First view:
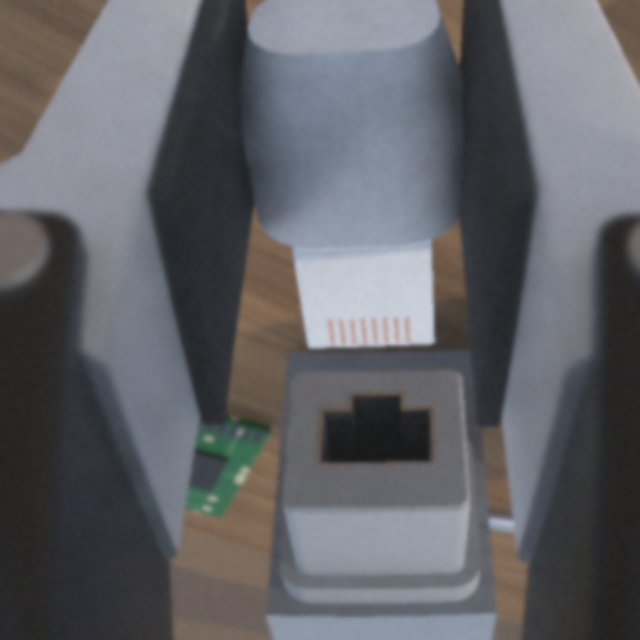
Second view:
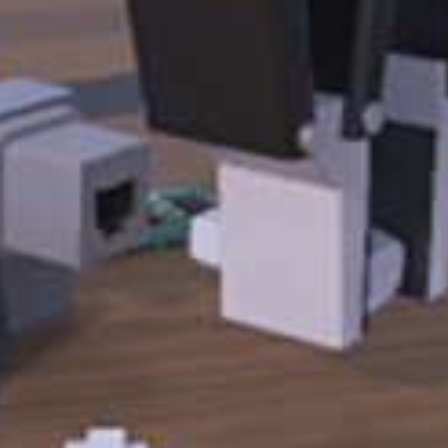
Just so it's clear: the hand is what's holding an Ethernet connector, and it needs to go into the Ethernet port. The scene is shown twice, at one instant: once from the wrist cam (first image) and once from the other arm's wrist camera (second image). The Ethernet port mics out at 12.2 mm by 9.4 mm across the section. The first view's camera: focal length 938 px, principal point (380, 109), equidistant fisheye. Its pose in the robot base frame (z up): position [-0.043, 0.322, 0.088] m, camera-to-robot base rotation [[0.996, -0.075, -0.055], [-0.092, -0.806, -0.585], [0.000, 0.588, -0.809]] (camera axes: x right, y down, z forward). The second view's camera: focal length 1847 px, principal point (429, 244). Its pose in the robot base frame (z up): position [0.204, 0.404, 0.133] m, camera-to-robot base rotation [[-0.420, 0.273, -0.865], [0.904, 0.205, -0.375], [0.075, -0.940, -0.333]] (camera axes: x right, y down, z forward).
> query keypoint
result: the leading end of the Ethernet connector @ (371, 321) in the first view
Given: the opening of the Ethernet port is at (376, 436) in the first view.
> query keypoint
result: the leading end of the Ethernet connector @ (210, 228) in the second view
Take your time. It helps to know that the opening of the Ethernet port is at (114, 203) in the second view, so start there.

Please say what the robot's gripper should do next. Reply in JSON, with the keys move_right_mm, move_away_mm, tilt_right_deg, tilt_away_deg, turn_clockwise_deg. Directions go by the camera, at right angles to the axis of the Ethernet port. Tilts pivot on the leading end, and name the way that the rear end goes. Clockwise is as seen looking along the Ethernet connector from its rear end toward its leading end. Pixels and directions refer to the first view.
{"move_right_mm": -0.1, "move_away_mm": 0.2, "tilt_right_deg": 2, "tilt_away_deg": -2, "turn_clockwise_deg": 0}
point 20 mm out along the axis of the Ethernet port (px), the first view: (370, 319)
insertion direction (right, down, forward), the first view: [0.03, 0.81, 0.59]
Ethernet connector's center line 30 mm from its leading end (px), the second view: (365, 272)
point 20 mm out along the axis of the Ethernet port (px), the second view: (209, 229)
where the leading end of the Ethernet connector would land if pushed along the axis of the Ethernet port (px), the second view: (114, 202)
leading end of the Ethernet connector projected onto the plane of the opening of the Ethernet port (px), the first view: (377, 438)

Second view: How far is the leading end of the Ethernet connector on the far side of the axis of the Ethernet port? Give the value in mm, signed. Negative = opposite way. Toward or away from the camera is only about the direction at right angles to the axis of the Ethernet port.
0
